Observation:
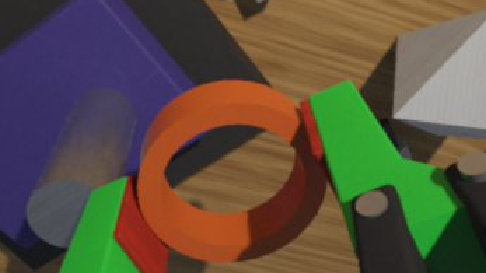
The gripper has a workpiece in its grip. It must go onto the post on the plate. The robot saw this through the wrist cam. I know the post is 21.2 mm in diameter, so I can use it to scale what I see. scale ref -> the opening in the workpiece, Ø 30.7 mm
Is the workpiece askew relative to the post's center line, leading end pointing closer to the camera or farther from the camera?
farther
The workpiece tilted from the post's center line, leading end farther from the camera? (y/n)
yes
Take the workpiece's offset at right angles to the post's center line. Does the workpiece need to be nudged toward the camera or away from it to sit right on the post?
Away from it
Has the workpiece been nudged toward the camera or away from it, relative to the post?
Toward it
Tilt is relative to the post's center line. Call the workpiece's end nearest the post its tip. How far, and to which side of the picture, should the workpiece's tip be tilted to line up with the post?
3° to the right
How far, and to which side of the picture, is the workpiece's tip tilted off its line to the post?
3° to the left
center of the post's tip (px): [69, 215]
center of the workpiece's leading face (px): [229, 158]
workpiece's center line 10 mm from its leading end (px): [233, 185]
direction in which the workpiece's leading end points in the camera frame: [-0.09, -0.36, 0.93]
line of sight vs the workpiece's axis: 34°
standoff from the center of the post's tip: 3.1 mm
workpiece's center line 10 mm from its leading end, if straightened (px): [230, 186]
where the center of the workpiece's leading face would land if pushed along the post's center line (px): [228, 151]
